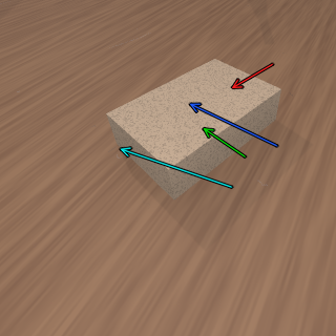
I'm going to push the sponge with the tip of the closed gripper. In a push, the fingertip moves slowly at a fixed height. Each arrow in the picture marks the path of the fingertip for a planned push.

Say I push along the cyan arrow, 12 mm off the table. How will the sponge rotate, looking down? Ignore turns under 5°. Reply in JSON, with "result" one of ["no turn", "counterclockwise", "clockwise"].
{"result": "clockwise"}
